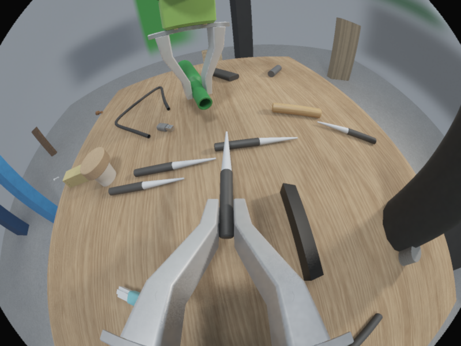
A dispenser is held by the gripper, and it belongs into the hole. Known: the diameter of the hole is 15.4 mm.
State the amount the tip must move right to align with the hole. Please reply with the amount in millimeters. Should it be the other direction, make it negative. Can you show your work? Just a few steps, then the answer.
Tip at (226, 132), hole at (205, 103)
Gap along the axis ≈ 60.3 mm
Pushed straight in, it lands at (208, 102)
Its miss has a component of 3.8 px right
Scale that way ≈ 0.78 px/mm
Offset = 3.8 / 0.78 = 4.9 mm
Answer: -4.9
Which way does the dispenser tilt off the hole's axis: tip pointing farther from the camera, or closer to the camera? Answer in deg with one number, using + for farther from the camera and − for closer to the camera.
13
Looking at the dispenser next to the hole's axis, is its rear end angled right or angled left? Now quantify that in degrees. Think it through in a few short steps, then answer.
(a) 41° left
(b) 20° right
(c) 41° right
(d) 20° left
Tip at (226, 132)
50 mm back along its center line: (226, 169)
If it were straight, that would be at (247, 168)
The difference has a component of 19.0 px left
At about 1.14 px/mm, that's 19.0 / 1.14 = 16.7 mm
Its rear end leans asin(16.7 / 50) = 20° that way, so its tip points right
Answer: d
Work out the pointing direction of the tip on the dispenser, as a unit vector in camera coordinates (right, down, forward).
[-0.01, -0.82, 0.57]
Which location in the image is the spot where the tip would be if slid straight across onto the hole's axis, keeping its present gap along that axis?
(222, 133)
